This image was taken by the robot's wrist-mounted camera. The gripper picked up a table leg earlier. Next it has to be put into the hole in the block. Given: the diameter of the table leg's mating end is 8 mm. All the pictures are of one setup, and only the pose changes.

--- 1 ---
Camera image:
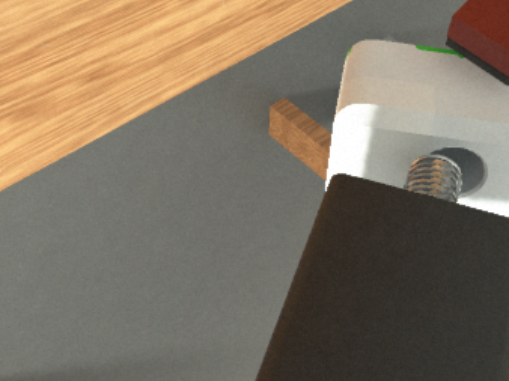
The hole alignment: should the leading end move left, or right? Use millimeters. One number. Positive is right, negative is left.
+2
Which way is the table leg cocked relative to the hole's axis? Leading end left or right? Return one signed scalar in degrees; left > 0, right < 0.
-9
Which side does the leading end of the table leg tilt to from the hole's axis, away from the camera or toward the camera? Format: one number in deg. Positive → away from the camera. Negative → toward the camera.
+2
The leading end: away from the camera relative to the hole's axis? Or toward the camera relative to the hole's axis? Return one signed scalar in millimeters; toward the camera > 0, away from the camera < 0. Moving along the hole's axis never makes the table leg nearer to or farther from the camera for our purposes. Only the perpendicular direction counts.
+1
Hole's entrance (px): x=452, y=173
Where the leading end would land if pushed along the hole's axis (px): x=435, y=170

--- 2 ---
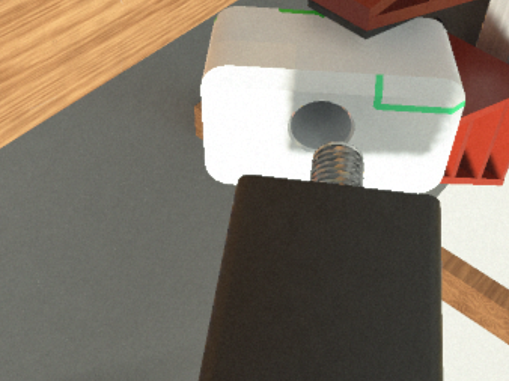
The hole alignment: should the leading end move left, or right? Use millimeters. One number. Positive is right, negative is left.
-2
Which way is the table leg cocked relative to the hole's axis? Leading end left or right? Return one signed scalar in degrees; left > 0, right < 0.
-5
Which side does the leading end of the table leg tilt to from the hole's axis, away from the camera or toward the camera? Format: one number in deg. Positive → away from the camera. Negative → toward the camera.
0
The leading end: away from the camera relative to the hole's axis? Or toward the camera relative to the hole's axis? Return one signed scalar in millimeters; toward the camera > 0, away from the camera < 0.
-2
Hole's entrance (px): x=321, y=128
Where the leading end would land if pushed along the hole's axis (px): x=337, y=137

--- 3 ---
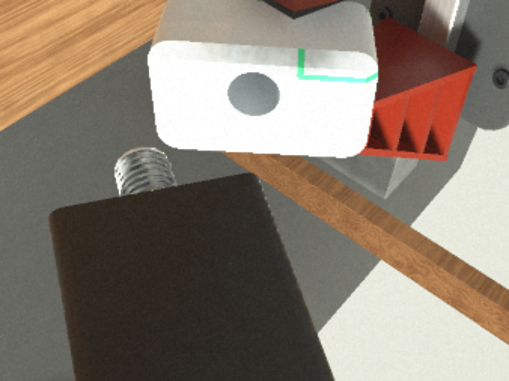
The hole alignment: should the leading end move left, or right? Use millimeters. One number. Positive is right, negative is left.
+15
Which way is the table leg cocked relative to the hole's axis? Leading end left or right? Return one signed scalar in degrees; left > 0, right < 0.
+20
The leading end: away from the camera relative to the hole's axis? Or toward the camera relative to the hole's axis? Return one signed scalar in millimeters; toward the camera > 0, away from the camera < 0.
+1
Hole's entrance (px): x=253, y=96
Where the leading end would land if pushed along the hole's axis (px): x=167, y=74

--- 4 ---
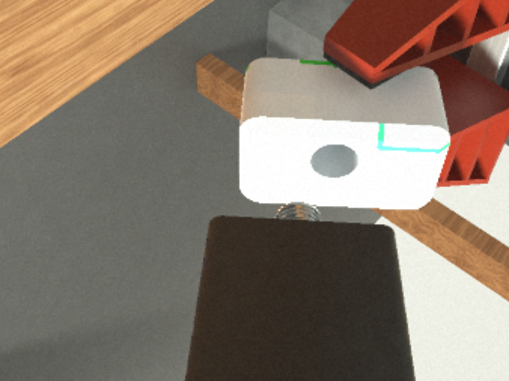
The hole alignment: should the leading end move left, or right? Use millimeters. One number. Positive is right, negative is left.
+6
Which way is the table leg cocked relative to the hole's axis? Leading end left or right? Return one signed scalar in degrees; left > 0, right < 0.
+1
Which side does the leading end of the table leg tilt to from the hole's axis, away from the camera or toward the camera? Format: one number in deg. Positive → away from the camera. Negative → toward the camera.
+17
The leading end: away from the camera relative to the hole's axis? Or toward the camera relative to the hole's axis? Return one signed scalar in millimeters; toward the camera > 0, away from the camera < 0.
+8
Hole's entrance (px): x=334, y=163
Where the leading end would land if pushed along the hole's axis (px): x=299, y=134

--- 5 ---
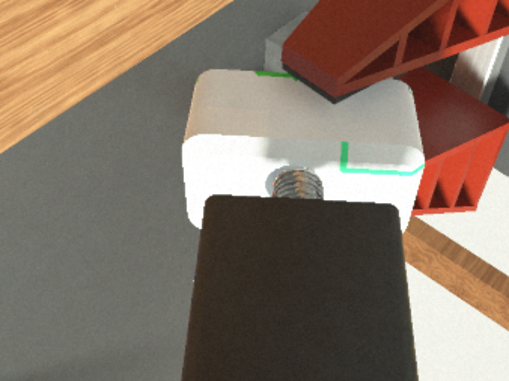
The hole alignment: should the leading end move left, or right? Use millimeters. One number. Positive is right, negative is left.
-1
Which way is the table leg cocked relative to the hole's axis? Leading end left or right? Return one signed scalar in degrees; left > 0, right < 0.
0
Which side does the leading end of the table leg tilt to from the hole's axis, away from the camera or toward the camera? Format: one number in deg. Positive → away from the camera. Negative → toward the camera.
+8
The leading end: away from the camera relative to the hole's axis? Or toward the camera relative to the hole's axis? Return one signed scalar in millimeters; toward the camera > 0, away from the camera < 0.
+5
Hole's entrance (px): x=292, y=187
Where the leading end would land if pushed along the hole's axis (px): x=298, y=163
